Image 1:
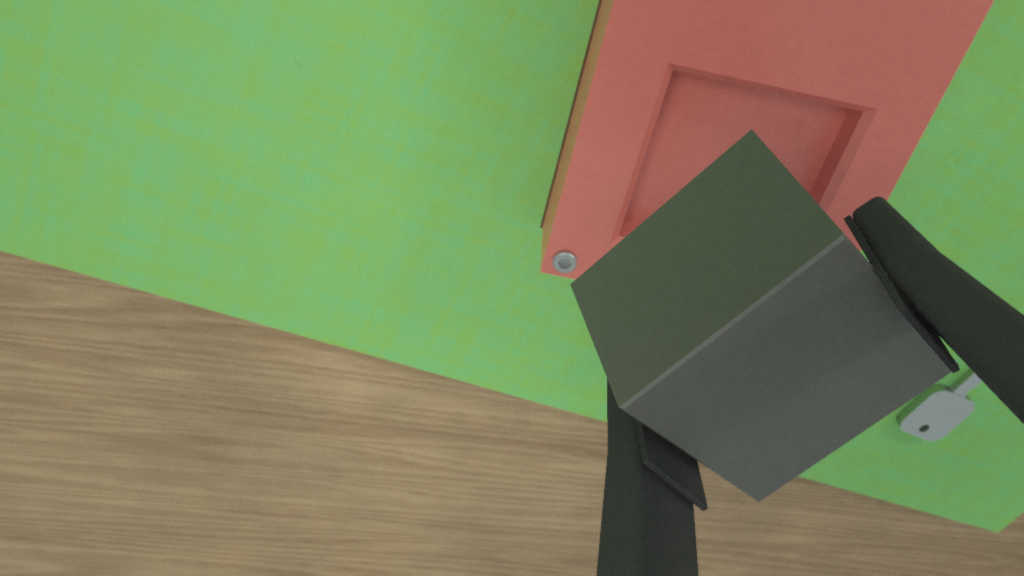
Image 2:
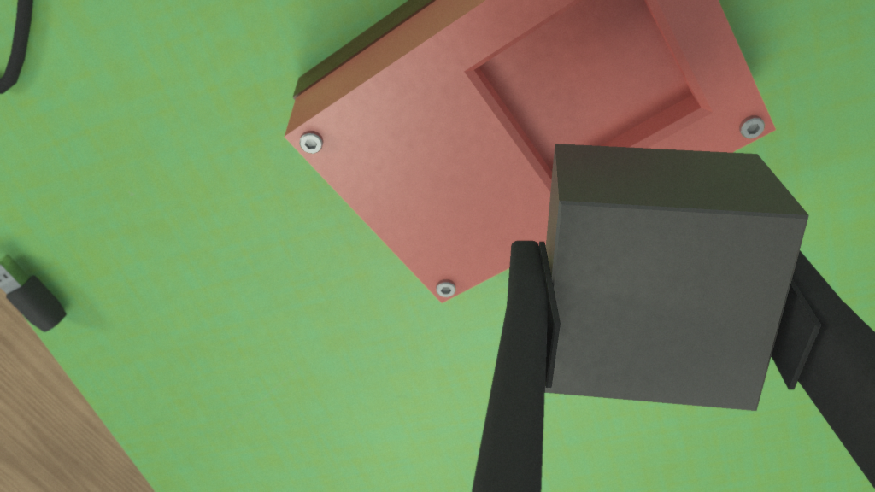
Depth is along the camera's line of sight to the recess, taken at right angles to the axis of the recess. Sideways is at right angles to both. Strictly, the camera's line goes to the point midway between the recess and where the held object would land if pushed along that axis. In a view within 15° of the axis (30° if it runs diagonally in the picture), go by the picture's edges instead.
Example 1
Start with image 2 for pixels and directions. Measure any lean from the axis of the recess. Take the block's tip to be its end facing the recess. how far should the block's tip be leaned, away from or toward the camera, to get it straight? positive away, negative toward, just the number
-14°

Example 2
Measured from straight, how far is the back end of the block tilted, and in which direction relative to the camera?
14°, toward the camera

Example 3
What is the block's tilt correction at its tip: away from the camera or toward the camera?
The tip needs 14° toward the camera.

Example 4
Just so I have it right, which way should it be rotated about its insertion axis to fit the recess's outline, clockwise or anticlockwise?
Anticlockwise

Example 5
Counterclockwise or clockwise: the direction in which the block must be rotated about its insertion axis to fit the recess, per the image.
counterclockwise

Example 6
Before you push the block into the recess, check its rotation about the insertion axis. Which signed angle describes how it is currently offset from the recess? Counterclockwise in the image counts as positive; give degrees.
-35°

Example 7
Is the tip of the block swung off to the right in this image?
Yes.

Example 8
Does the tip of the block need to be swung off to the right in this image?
No.

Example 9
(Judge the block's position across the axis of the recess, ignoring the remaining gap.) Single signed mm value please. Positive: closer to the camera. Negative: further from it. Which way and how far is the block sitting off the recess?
-13

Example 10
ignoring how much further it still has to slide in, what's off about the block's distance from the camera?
it's too far
